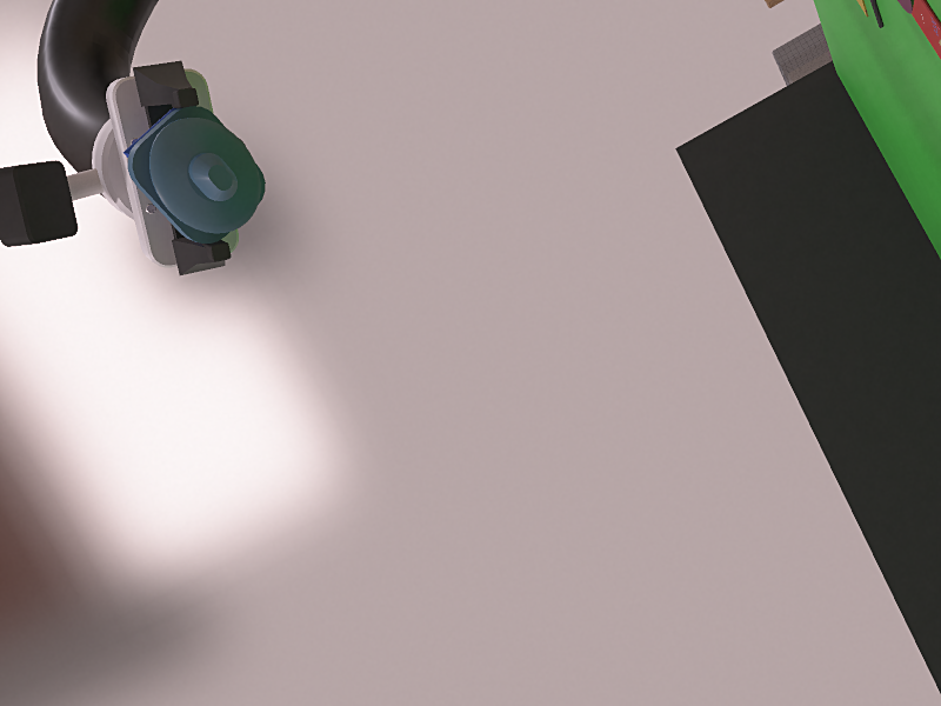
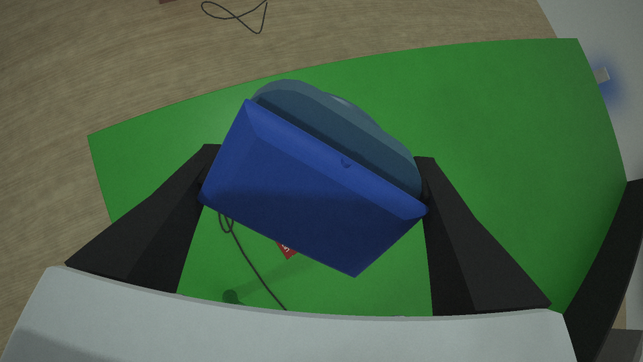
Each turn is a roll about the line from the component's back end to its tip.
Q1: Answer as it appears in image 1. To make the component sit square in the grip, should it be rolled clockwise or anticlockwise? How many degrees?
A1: Clockwise, 30°

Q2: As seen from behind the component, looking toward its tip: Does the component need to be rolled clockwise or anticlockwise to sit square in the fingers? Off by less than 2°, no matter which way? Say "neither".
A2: Anticlockwise

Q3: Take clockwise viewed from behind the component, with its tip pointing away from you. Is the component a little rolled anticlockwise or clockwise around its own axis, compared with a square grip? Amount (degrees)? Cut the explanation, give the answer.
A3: Clockwise, 30°

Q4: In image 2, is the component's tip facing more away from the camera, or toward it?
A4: Away
